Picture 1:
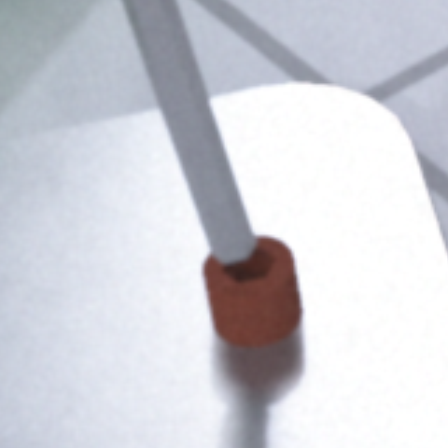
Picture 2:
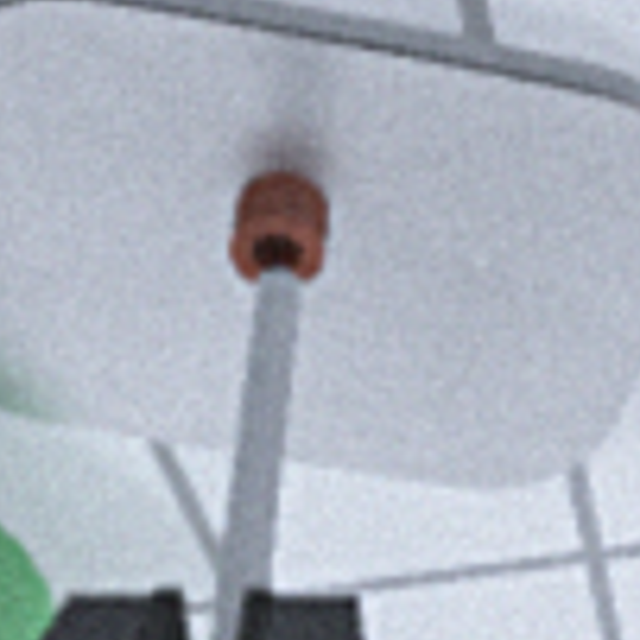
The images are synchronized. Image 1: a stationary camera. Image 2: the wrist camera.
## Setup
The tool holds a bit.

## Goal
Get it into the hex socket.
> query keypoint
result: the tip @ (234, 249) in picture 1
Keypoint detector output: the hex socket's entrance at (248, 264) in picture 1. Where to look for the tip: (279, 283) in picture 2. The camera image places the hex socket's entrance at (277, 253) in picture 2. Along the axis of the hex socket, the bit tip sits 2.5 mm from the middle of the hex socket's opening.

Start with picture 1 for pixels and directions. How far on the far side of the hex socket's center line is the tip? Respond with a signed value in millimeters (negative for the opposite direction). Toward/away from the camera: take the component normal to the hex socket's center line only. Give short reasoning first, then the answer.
Picture 1: tip at (234, 249), hex socket at (248, 264)
Picture 2: tip at (279, 283), hex socket at (277, 253)
Let g be the gap along the axis, d the offset away from picture 1's camera, and s the offset to the right in picture 1
s ≈ -0.9 mm
In picture 1 it looks 1.5 mm out along the axis: 0.75 g + 0.66 d = 1.5
In picture 2 it looks 0.5 mm across the axis (right is positive): -0.99 d + 0.11 s = 0.5
Solving: g = 2.5 mm, d = -0.6 mm
So: -0.6
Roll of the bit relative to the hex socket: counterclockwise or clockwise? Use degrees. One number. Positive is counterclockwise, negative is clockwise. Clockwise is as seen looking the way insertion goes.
-4
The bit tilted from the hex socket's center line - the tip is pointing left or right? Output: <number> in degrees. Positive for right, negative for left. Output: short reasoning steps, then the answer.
Tip at (234, 249)
20 mm back along its center line: (172, 68)
If it were straight, that would be at (199, 61)
The difference has a component of 27.8 px left
At about 12.98 px/mm, that's 27.8 / 12.98 = 2.1 mm
Its back end leans asin(2.1 / 20) = 6° that way, so its tip points right
So: +6
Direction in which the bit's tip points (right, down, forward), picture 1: [0.12, 0.74, 0.66]
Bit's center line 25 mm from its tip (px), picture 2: (247, 550)
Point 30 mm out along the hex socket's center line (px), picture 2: (243, 547)
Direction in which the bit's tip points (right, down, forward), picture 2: [-0.01, -0.79, 0.62]
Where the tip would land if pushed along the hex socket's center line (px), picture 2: (281, 263)
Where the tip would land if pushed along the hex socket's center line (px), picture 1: (238, 271)
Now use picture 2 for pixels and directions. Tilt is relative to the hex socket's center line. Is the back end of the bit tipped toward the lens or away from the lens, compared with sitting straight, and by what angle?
Away from the lens, 6°
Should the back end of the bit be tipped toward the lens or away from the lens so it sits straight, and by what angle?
Toward the lens, 6°
